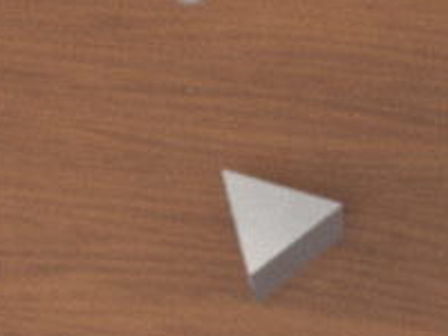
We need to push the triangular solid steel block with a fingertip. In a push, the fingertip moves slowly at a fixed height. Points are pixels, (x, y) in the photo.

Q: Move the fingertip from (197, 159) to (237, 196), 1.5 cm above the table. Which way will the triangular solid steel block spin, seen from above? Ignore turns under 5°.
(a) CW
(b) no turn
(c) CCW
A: b
